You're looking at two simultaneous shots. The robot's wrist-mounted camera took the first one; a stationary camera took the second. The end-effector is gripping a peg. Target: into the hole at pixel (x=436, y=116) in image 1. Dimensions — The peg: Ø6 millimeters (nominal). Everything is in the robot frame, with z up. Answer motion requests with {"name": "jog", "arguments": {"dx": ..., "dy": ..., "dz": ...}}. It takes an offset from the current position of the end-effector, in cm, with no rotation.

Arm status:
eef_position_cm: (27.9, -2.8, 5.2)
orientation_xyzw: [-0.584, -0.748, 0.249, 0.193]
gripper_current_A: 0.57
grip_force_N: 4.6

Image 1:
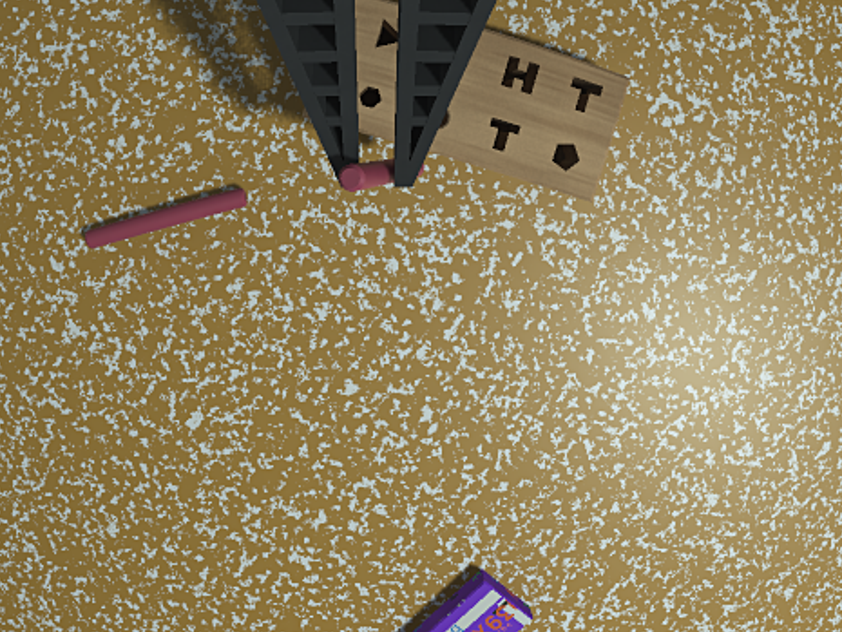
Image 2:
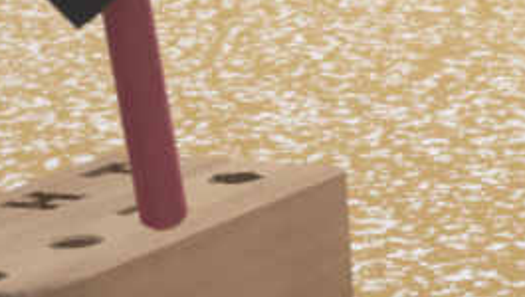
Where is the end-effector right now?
(27.9, -2.8, 5.2)
